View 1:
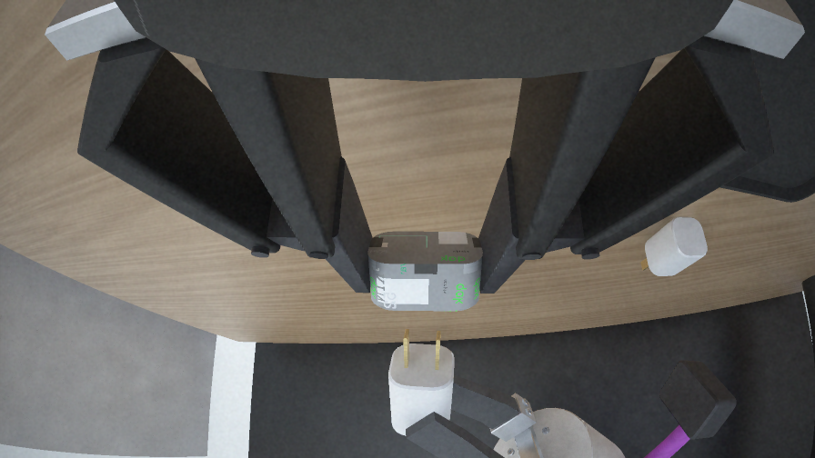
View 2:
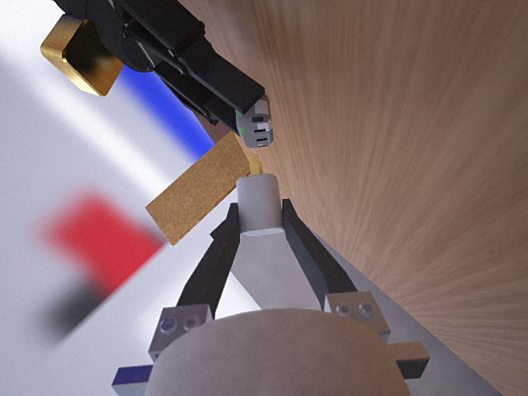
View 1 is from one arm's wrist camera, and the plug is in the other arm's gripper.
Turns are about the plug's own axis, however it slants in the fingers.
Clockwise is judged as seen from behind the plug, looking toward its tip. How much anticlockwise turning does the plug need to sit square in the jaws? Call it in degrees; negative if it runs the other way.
-10
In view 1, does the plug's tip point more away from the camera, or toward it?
Toward
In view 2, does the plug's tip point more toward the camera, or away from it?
Away
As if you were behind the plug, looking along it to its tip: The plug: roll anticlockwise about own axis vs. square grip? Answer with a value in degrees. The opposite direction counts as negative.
10
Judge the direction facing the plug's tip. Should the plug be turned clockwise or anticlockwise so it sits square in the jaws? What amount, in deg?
Anticlockwise, 10 degrees
